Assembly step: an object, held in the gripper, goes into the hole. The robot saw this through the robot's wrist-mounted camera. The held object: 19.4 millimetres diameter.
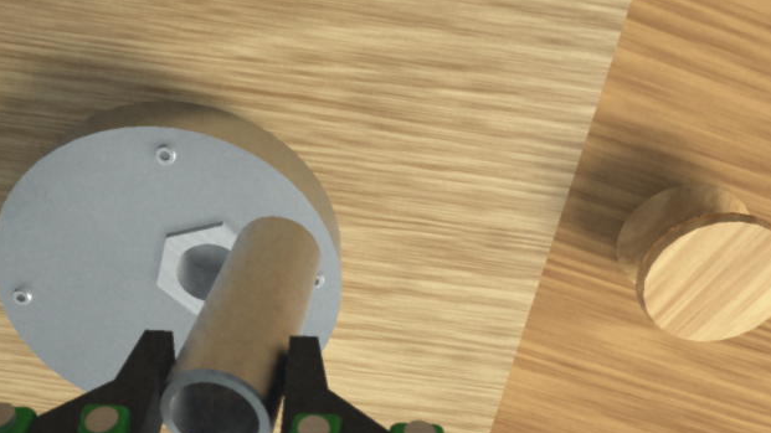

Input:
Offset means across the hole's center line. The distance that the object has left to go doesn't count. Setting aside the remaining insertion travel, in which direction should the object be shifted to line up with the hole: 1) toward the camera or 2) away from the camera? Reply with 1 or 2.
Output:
2

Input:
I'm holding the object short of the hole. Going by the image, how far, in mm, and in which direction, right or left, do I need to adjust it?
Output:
15.3 mm, left

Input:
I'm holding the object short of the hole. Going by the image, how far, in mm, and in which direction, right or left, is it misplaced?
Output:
15.3 mm, right

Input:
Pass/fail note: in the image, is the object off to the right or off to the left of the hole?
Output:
Off to the right

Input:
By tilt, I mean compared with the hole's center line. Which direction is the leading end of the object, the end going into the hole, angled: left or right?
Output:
right

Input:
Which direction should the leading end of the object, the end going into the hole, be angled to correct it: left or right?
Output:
left

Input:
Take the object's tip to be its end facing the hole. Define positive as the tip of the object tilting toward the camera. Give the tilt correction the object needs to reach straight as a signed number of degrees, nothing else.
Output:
-2

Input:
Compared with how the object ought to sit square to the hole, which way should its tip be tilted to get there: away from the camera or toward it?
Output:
Away from the camera

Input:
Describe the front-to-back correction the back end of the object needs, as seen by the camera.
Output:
Leaning toward the camera
